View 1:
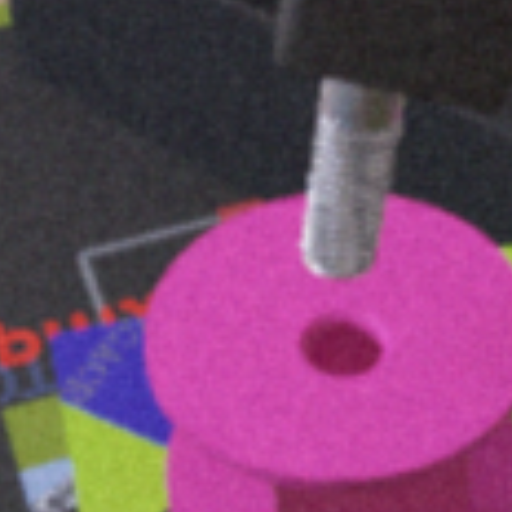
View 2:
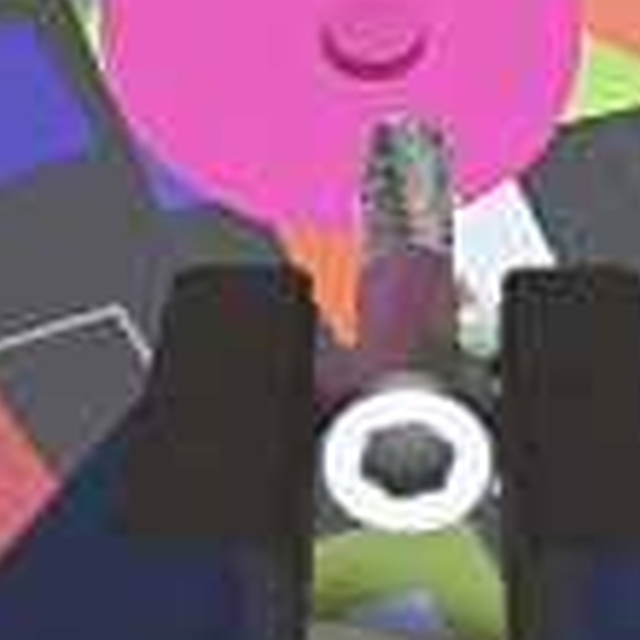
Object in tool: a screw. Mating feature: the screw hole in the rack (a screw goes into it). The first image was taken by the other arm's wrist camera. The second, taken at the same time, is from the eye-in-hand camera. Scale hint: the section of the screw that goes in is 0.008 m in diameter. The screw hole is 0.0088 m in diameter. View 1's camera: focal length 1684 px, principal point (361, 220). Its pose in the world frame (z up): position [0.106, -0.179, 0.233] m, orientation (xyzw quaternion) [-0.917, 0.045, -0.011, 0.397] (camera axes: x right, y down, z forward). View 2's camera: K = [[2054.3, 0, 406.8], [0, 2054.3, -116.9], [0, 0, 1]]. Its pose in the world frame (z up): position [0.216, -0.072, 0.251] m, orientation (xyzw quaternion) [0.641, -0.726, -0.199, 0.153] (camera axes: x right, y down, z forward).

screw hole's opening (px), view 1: (345, 343)
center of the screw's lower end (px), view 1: (339, 254)
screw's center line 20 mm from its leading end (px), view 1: (360, 111)
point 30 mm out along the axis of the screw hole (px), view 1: (338, 141)
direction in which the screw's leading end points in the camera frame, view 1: [-0.11, 0.70, 0.71]
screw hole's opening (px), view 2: (372, 35)
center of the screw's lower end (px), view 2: (407, 152)
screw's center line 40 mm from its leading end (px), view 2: (407, 449)
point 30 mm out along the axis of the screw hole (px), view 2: (354, 243)
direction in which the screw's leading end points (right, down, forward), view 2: [0.00, -0.37, 0.93]
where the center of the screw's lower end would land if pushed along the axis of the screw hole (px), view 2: (413, 36)
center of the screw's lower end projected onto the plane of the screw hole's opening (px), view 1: (343, 368)

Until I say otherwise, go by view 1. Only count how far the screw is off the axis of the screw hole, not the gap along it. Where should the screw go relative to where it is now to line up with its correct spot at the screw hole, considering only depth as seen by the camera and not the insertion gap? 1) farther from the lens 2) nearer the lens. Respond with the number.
1

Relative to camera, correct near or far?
Far

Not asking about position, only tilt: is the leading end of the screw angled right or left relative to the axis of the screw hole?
left

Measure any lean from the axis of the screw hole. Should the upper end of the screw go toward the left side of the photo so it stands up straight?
Yes

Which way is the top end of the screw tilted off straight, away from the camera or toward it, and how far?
Toward the camera, 2 degrees
